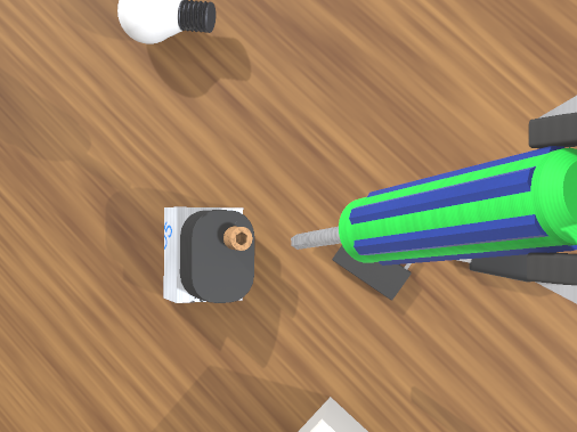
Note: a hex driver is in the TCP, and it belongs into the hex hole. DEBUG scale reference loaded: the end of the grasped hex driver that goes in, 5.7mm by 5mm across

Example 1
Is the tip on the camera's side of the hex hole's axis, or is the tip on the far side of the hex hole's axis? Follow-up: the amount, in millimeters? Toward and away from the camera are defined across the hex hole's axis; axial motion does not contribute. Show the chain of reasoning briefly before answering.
Tip at (296, 241), hex hole at (241, 238)
Gap along the axis ≈ 40.7 mm
Pushed straight in, it lands at (249, 238)
Its miss has a component of 8.1 px away from the camera
Scale that way ≈ 2.09 px/mm
Offset = 8.1 / 2.09 = 3.9 mm
Final answer: Far side, 3.9 mm

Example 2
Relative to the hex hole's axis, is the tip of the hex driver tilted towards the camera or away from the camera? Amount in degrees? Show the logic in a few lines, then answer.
If it were straight, the hex driver would be seen about 30° from end-on
It's seen about 30° from end-on
Its tail end leans 30 - 30 = 0°
Final answer: 0°

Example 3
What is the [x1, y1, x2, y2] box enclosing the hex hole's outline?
[236, 232, 247, 245]

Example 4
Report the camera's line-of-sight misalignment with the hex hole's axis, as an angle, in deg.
25°

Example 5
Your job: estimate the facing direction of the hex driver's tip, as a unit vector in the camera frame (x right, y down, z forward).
[-0.39, 0.10, 0.91]

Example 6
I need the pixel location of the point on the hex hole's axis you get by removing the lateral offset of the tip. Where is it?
(287, 242)

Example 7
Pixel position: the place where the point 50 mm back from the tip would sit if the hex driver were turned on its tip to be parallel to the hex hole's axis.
(378, 248)
